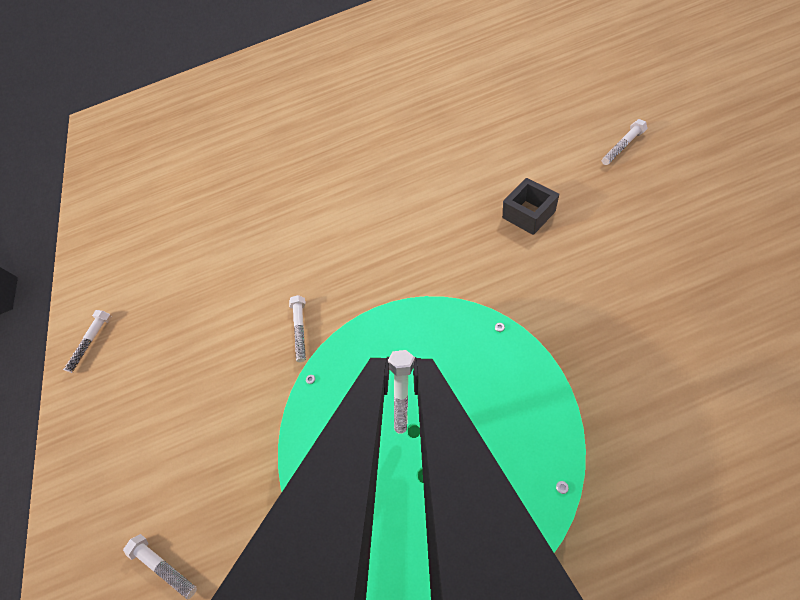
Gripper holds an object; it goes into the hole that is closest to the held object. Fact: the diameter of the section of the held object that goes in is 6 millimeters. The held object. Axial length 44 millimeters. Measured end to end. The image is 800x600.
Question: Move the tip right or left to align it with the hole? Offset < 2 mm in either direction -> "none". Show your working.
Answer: Tip at (400, 428), hole at (413, 430)
Gap along the axis ≈ 9.7 mm
Pushed straight in, it lands at (403, 433)
Its miss has a component of 9.8 px left
Scale that way ≈ 2.1 px/mm
Offset = 9.8 / 2.1 = 4.7 mm
Answer: right
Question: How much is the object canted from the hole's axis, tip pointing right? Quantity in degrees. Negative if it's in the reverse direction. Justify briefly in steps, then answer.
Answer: Tip at (400, 428)
30 mm back along its center line: (401, 382)
If it were straight, that would be at (388, 410)
The difference has a component of 11.6 px right
At about 2.47 px/mm, that's 11.6 / 2.47 = 4.7 mm
Its tail end leans asin(4.7 / 30) = 9° that way, so its tip points left
Answer: -9
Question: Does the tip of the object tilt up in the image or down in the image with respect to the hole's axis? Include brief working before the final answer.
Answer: Tip at (400, 428)
30 mm back along its center line: (401, 382)
If it were straight, that would be at (388, 410)
The difference has a component of 29.6 px up in the image
At about 2.45 px/mm, that's 29.6 / 2.45 = 12.1 mm
Its tail end leans asin(12.1 / 30) = 24° that way, so its tip points down in the image
Answer: down
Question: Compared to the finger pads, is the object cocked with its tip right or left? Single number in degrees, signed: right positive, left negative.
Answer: 0
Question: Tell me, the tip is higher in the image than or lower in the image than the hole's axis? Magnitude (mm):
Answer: lower, 0.9 mm
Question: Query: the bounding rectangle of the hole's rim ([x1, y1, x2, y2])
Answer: [407, 424, 420, 437]
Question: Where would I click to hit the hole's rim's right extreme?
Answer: (420, 430)
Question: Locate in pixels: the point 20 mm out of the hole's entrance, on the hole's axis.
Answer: (407, 420)
